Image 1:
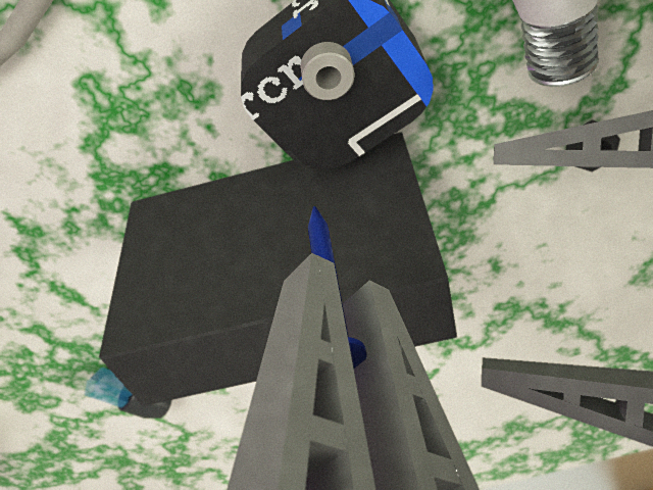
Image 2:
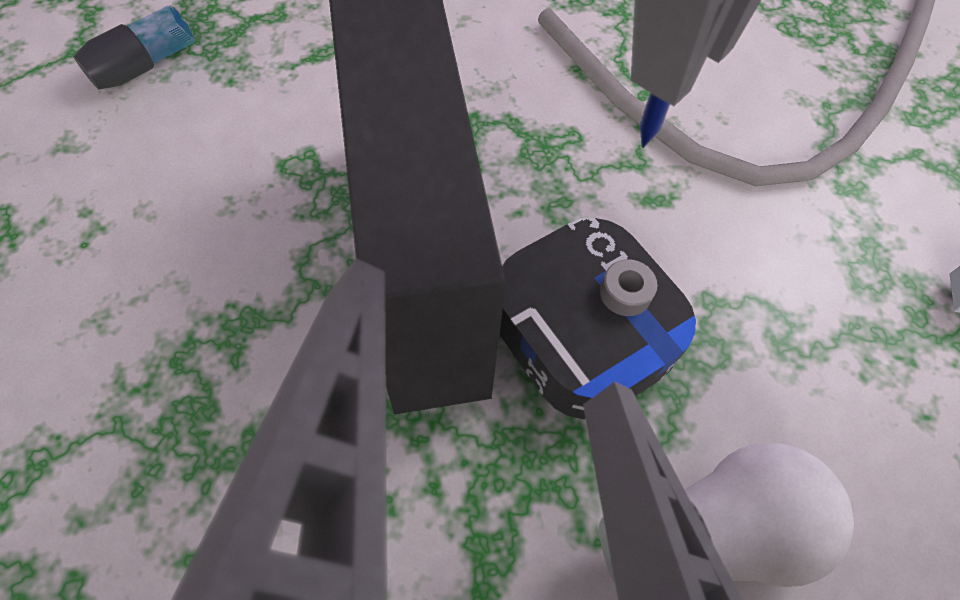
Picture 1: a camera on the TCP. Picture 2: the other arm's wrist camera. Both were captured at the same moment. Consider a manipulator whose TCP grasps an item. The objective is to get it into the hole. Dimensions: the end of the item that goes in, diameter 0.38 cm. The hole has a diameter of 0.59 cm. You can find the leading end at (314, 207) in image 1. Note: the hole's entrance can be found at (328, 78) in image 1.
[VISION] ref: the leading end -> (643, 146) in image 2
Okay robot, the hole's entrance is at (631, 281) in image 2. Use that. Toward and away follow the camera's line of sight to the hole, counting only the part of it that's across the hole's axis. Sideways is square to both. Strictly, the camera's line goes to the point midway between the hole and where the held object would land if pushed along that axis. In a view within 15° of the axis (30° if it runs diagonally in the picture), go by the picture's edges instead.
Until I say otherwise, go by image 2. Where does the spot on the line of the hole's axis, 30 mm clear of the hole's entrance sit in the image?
(667, 202)

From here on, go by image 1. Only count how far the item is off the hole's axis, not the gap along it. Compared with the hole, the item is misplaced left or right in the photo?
Left

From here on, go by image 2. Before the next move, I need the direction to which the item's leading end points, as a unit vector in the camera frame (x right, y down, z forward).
[-0.01, 0.44, 0.90]

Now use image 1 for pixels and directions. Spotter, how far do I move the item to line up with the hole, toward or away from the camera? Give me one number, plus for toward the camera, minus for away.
+5.4 mm

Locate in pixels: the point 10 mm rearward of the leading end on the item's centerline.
(320, 243)

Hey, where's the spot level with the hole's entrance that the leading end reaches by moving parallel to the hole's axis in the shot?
(302, 102)

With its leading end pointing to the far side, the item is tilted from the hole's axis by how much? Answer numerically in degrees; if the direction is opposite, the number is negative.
-1

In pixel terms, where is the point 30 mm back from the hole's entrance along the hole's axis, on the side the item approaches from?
(342, 155)

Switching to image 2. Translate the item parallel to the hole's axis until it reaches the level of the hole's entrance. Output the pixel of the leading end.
(603, 256)

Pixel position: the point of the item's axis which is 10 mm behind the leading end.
(656, 108)

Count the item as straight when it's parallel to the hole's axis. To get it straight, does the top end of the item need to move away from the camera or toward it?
Away

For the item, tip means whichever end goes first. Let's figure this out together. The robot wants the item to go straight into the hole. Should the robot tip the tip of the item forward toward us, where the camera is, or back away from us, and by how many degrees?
Forward toward us, 2 degrees.
